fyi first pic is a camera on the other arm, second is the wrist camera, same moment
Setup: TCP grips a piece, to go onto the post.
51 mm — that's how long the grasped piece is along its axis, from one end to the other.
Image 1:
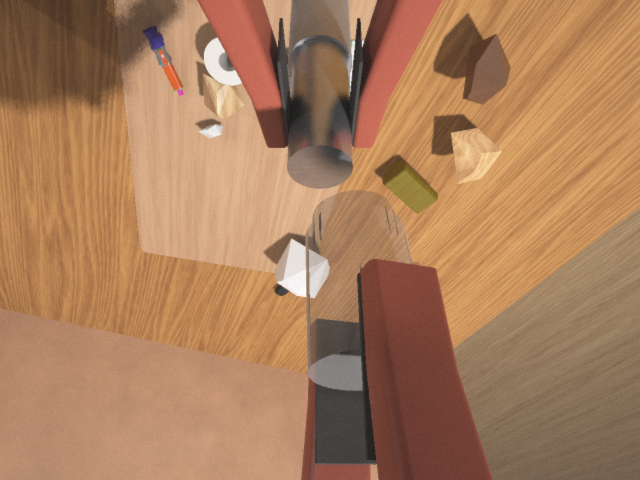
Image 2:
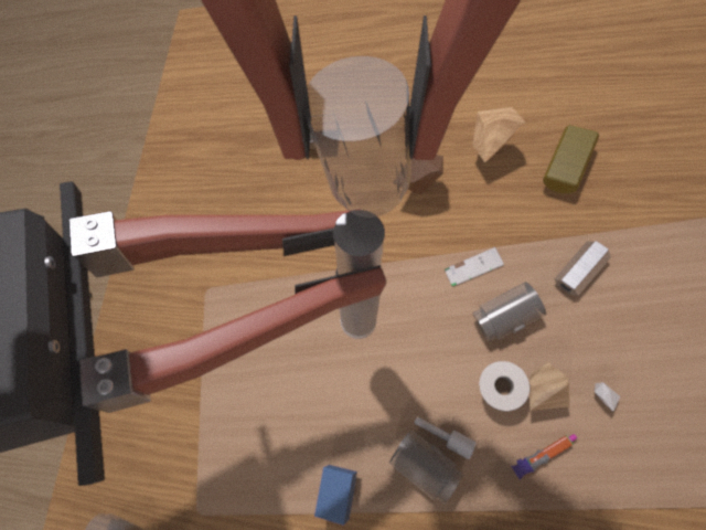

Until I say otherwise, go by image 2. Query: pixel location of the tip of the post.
(359, 232)
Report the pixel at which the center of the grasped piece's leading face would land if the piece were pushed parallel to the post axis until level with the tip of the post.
(370, 205)
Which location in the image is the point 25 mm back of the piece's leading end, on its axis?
(364, 150)
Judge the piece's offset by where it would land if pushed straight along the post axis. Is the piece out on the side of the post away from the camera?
Yes
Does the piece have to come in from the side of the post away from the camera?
Yes
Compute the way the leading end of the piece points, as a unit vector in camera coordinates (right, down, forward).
[0.13, 0.37, 0.92]
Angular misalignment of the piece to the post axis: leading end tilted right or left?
Right
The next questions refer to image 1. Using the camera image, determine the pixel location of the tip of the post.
(319, 168)
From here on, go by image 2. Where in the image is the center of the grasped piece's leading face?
(371, 187)
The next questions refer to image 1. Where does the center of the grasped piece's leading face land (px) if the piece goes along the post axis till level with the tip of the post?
(351, 184)
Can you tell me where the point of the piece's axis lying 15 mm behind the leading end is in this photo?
(357, 255)
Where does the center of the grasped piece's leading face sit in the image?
(353, 218)
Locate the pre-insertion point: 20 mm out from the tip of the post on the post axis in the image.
(319, 218)
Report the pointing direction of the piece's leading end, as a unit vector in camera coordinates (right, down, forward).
[-0.04, -0.80, 0.60]
